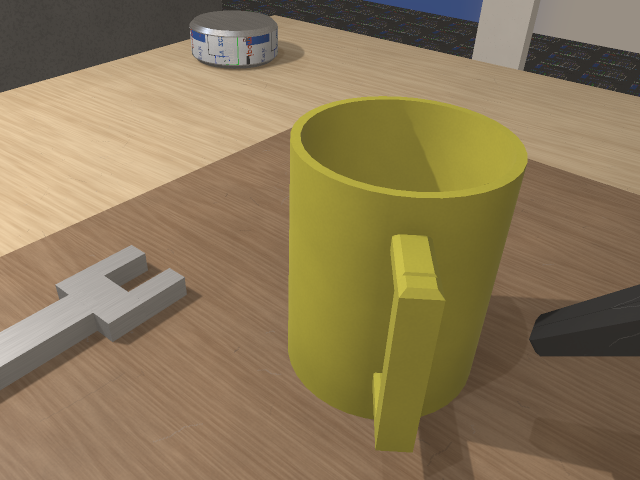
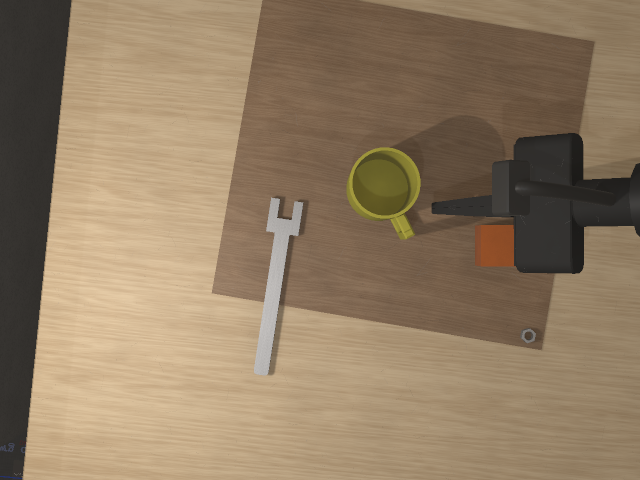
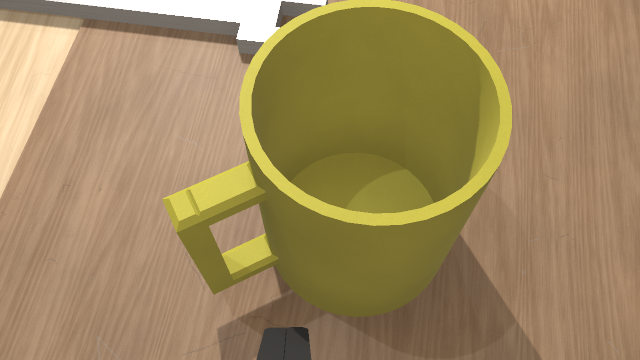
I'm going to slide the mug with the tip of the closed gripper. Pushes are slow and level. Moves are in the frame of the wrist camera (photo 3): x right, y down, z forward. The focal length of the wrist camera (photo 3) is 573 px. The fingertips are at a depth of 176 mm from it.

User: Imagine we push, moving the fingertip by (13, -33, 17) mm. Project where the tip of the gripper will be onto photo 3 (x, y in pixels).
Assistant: (329, 222)

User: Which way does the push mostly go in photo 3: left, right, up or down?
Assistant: up

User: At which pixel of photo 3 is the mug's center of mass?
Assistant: (348, 191)

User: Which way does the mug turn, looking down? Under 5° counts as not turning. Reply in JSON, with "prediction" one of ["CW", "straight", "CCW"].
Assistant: {"prediction": "straight"}

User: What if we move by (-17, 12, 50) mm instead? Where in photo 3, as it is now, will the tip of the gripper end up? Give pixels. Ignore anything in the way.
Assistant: (251, 329)
